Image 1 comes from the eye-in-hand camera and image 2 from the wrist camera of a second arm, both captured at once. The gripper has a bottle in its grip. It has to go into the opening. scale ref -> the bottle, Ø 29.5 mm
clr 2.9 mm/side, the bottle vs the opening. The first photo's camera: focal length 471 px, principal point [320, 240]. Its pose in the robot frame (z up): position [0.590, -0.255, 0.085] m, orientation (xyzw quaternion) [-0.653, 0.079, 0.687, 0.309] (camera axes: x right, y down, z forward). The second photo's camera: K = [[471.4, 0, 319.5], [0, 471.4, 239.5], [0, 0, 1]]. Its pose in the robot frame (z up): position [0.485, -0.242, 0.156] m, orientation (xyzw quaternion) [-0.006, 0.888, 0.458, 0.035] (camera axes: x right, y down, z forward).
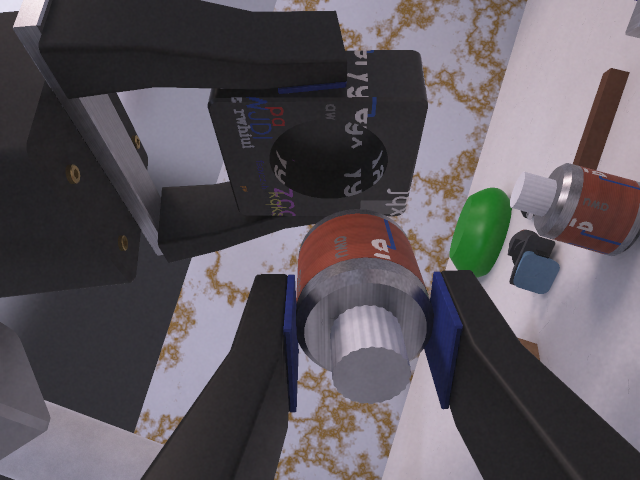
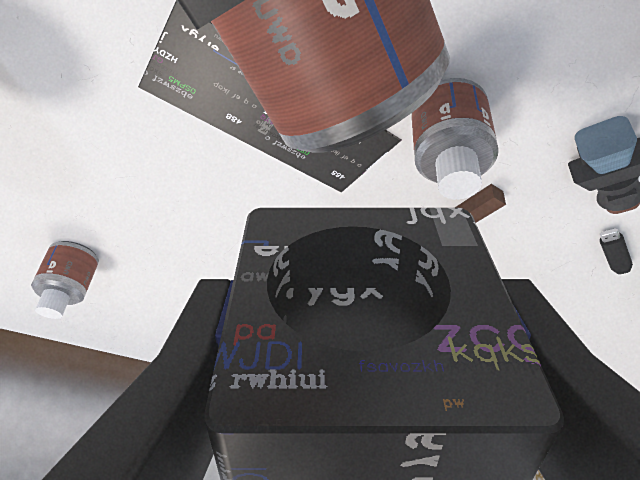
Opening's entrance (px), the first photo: [328, 163]
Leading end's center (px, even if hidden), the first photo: [354, 255]
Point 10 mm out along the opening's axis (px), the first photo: [327, 189]
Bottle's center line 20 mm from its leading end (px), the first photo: [361, 302]
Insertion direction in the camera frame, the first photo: [0.02, -0.85, 0.53]
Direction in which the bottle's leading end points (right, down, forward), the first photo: [-0.01, -0.50, 0.87]
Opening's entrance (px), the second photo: [357, 279]
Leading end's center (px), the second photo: [366, 106]
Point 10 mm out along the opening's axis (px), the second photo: [360, 238]
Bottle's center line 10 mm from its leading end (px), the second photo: [339, 50]
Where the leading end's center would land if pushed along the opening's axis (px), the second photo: [357, 255]
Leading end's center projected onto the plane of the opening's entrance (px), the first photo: [352, 164]

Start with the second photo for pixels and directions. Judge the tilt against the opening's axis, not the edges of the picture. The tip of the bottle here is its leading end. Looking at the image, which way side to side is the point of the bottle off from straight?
Right

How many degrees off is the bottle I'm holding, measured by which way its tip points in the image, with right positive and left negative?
28°

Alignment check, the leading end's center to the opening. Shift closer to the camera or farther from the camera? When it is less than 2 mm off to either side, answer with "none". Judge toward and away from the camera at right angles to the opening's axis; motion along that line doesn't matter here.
Closer

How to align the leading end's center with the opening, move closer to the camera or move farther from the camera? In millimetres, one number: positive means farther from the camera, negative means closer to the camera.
-7.3

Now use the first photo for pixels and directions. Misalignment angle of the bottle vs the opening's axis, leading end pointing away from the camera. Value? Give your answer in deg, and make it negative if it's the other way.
28
